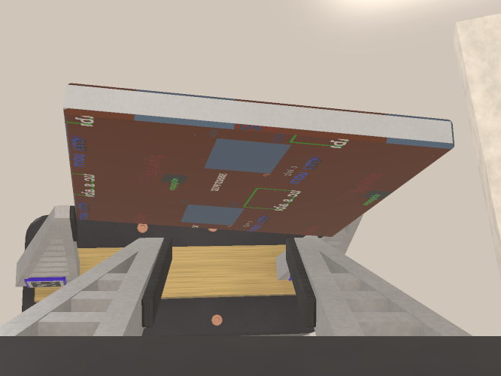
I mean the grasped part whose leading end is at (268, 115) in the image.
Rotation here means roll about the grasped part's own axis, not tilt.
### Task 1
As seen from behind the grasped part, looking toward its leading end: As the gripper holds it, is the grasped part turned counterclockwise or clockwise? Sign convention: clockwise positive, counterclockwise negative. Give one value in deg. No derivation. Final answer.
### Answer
-5

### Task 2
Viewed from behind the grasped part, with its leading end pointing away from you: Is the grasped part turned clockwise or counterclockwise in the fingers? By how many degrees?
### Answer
Counterclockwise, 5°

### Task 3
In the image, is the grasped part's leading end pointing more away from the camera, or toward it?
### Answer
Toward
